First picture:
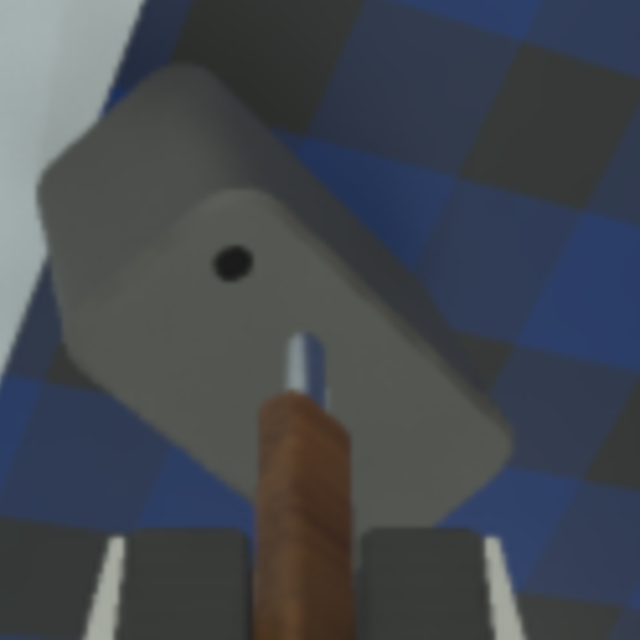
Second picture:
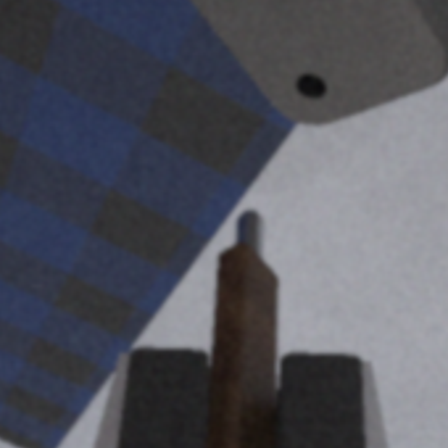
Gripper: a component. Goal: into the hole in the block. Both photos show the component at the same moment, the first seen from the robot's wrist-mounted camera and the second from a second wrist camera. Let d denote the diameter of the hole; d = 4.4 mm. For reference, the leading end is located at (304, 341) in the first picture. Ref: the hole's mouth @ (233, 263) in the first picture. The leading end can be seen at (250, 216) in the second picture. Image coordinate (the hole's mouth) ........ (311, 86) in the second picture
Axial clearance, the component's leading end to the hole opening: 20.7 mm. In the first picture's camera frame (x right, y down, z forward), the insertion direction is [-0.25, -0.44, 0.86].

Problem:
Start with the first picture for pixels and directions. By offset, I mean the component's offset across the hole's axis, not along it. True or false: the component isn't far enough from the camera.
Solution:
True

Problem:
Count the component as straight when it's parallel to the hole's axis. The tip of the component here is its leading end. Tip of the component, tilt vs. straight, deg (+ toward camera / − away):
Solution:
6°

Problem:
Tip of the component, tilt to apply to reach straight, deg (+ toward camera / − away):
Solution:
-6°

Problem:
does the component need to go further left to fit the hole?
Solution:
yes

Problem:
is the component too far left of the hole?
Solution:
no

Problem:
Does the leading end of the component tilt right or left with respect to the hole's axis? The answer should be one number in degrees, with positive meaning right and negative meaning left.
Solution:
17

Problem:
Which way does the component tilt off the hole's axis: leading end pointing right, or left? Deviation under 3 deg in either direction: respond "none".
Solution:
Right
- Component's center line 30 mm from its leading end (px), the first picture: (305, 620)
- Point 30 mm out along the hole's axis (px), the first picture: (304, 435)
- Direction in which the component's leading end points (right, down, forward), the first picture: [0.00, -0.63, 0.78]
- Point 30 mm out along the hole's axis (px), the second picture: (248, 260)
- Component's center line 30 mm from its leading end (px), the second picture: (243, 388)
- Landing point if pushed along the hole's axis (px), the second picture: (292, 102)
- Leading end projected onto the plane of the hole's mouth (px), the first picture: (255, 232)
